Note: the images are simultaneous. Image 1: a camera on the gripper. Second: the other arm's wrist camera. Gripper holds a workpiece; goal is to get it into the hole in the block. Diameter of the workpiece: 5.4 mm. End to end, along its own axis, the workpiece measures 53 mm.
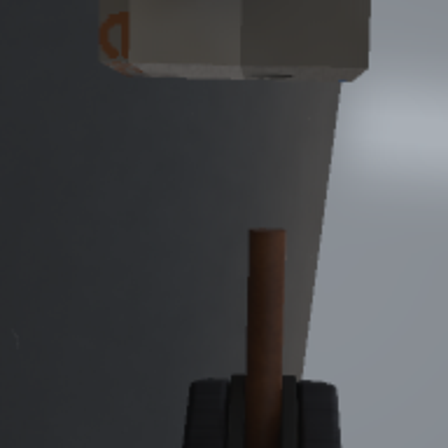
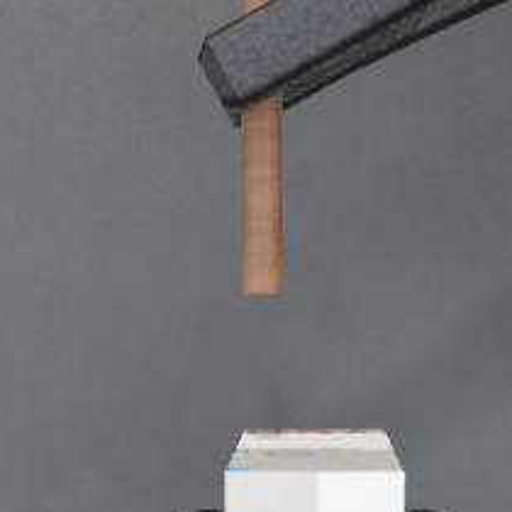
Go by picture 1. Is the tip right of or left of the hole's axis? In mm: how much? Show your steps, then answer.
Tip at [267, 229], hole at [270, 76]
Gap along the axis ≈ 21.6 mm
Pushed straight in, it lands at [271, 78]
Its miss has a component of 0.5 px right
Scale that way ≈ 7.12 px/mm
Offset = 0.5 / 7.12 = 0.1 mm
So: Right, 0.1 mm
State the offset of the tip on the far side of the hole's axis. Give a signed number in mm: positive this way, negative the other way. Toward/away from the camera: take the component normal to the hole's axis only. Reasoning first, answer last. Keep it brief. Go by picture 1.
Picture 1: tip at [267, 229], hole at [270, 76]
Picture 2: tip at [262, 292], hole at [289, 453]
Let g be the gap along the axis, d the offset away from picture 1's camera, and s the offset to the right in picture 1
s ≈ 0.1 mm
In picture 1 it looks 21.8 mm out along the axis: 1.0 g + 0.08 d = 21.8
In picture 2 it looks -3.5 mm across the axis (right is positive): -1.0 d - 0.03 s = -3.5
Solving: g = 21.5 mm, d = 3.5 mm
So: +3.5
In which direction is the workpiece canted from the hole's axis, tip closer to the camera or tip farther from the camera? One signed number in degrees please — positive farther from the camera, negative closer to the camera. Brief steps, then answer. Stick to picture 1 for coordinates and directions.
If it were straight, the workpiece would be seen about 95° from end-on
It's seen about 95° from end-on
Its tail end leans 95 - 95 = 0°
So: 0
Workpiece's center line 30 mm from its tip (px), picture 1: [262, 433]
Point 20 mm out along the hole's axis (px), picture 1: [267, 220]
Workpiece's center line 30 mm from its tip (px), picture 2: [262, 61]
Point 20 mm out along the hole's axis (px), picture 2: [289, 304]
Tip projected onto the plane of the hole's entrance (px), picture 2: [263, 453]
